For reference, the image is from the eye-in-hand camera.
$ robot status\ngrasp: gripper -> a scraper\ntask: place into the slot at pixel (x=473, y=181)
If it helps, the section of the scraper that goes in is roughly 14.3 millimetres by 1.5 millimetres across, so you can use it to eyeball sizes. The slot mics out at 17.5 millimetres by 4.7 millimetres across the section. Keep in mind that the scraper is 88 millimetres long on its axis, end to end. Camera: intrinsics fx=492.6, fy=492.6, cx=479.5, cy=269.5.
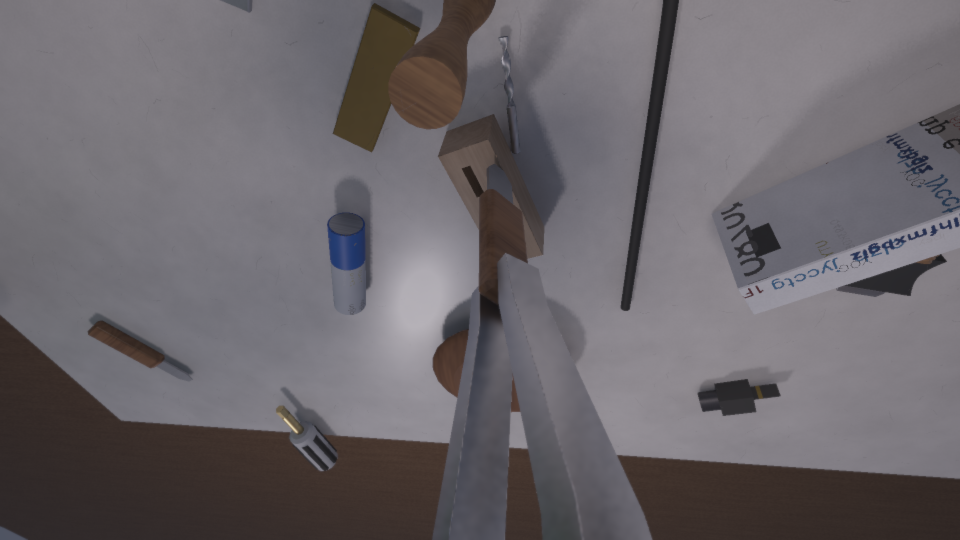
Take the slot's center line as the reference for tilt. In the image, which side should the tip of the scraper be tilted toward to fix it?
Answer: Right

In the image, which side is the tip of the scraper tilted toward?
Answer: Left

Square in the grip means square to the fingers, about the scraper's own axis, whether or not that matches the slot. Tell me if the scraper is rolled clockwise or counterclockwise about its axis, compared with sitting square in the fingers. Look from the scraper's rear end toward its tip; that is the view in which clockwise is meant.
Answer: clockwise

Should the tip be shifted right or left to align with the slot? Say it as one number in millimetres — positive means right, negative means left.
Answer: -10.3

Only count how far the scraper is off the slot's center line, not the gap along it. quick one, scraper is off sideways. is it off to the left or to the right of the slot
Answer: to the right

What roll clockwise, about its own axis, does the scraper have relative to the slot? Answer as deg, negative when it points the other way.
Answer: -23

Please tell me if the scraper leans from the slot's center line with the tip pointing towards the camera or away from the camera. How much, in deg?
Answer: away, 4°

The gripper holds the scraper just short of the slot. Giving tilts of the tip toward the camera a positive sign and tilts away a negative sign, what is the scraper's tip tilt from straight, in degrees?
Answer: -4°

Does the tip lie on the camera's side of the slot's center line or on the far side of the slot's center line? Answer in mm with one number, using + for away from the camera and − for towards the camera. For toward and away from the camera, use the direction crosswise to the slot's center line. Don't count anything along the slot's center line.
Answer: -10.7

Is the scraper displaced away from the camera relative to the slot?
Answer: No

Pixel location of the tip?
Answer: (498, 167)

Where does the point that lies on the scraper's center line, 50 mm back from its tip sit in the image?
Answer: (502, 233)

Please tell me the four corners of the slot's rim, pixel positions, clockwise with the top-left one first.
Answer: (461, 168), (470, 165), (485, 194), (476, 197)

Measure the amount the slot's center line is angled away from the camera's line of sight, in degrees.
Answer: 34°

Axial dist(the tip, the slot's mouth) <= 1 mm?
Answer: yes

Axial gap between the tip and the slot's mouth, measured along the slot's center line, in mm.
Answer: 0.4 mm

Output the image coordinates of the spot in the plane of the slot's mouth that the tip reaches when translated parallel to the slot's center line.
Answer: (498, 167)
